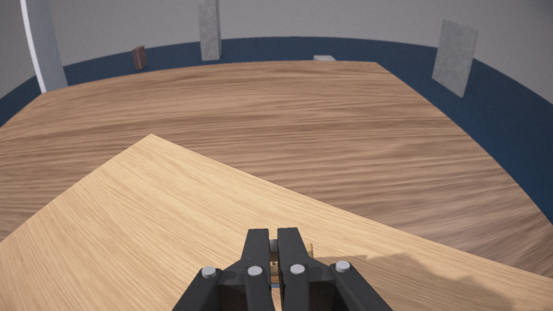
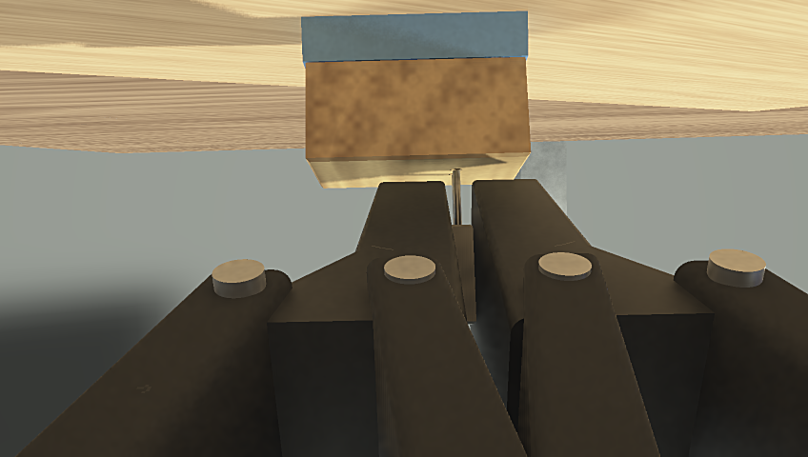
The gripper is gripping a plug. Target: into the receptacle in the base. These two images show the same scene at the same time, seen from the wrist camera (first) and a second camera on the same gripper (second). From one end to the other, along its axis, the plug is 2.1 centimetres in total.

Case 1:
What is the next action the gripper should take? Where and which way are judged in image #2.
It's lined up and straight, so guide it straight in.
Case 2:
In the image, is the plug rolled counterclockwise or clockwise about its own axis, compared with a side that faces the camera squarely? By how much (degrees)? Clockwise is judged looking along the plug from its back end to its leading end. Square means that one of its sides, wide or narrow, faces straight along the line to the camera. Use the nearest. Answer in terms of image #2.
4° clockwise
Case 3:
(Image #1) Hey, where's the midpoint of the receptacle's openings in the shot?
[273, 261]
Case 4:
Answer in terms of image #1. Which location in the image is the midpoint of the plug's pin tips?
[273, 260]
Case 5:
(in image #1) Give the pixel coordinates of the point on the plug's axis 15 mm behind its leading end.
[273, 250]
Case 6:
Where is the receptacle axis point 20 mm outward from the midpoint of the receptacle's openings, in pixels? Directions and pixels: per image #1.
[273, 246]
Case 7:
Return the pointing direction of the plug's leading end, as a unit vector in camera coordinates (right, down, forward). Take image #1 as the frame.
[-0.01, 0.65, 0.76]
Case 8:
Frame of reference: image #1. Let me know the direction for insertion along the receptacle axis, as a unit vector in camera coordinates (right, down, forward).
[-0.01, 0.65, 0.76]
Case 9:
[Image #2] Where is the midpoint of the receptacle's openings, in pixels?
[455, 172]
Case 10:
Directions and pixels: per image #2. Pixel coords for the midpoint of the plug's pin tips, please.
[455, 173]
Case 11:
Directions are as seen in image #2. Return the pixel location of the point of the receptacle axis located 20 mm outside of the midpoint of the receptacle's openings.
[460, 317]
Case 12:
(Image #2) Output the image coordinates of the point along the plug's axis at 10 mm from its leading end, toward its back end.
[458, 244]
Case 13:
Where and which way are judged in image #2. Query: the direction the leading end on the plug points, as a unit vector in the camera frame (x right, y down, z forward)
[-0.02, -0.98, 0.17]
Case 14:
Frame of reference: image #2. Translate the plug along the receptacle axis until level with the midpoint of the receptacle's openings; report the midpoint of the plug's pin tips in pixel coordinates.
[455, 172]
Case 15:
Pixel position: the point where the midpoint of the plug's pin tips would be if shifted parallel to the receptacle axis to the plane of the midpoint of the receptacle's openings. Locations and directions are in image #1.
[273, 261]
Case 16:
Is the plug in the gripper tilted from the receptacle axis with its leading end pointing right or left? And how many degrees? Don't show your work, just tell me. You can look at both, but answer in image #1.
0°
